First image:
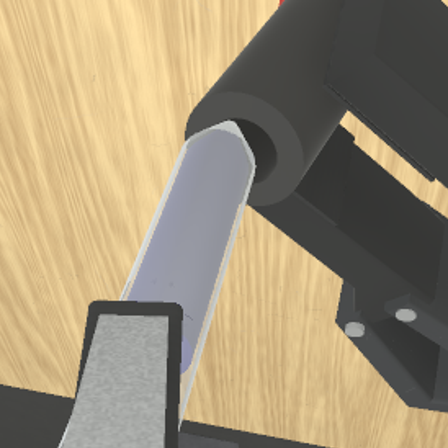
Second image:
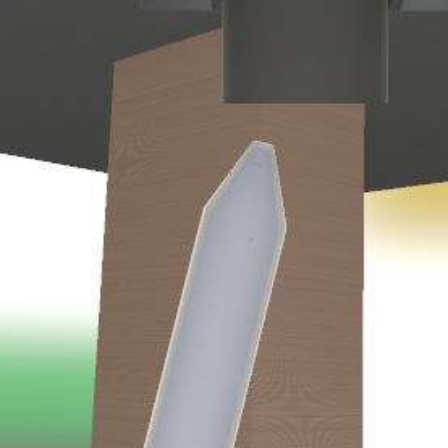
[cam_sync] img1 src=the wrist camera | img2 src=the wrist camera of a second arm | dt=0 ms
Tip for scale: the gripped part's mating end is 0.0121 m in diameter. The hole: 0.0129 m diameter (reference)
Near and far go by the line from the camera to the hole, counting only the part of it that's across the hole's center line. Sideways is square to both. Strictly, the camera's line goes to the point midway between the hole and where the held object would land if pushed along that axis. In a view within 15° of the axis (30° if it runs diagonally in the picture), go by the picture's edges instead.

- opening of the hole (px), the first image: (242, 151)
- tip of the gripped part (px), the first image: (229, 129)
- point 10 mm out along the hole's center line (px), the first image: (217, 185)
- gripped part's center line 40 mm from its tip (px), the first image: (175, 282)
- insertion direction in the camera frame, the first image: [0.49, -0.71, 0.50]
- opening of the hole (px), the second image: (304, 103)
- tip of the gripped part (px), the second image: (263, 143)
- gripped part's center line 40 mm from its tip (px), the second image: (194, 422)
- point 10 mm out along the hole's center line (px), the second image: (304, 176)
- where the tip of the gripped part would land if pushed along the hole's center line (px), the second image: (263, 103)
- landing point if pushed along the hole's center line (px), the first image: (243, 110)

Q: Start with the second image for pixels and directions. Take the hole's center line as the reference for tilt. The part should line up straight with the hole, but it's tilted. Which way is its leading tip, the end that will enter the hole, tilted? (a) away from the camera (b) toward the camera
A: a

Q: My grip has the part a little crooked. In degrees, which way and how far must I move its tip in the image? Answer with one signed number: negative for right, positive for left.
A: 14°

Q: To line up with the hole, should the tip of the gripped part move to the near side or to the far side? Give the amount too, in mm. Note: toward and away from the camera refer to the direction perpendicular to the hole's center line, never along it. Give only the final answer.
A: near side, 6 mm

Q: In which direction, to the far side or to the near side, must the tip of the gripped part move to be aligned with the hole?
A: near side

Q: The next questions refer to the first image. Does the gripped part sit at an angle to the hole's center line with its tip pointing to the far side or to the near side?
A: far side

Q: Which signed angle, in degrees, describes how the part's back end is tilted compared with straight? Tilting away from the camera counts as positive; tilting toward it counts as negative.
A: -12°
